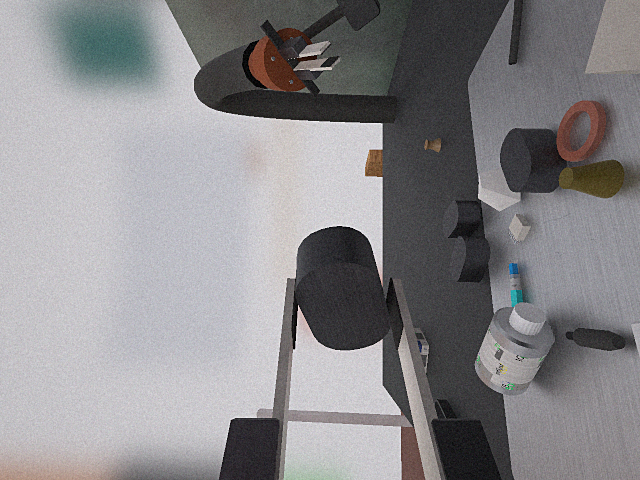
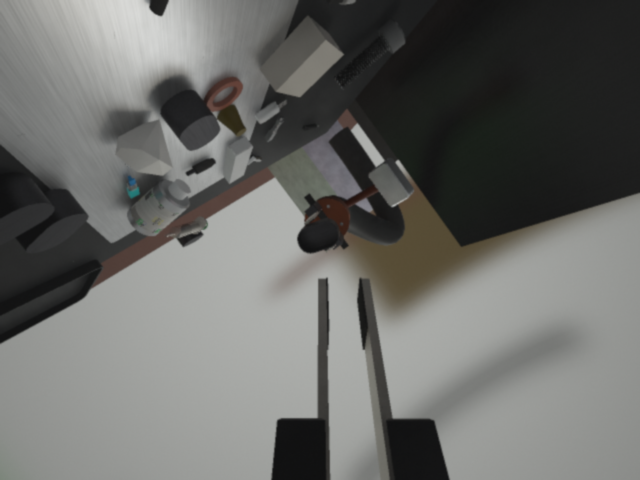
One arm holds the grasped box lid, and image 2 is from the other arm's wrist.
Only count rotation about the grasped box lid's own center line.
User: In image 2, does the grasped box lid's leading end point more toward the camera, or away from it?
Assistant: Toward
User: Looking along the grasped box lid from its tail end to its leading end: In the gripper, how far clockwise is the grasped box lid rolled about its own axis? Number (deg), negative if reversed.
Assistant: -17.4
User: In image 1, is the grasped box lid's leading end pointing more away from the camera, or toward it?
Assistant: Away
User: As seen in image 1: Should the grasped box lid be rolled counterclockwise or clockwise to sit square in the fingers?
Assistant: Clockwise
